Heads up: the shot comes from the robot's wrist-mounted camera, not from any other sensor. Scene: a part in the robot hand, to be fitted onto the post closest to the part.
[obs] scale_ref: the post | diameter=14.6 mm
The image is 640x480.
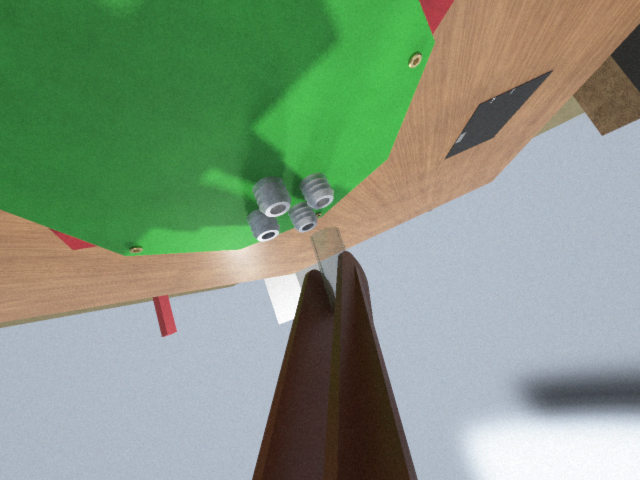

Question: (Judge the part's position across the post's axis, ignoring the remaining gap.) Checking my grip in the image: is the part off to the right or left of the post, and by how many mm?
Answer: Right, 6.8 mm

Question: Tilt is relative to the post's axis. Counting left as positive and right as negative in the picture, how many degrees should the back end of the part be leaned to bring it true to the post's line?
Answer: -7°

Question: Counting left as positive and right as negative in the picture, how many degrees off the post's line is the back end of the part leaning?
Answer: 7°

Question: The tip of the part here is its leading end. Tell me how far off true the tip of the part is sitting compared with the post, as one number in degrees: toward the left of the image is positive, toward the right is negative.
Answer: -7°
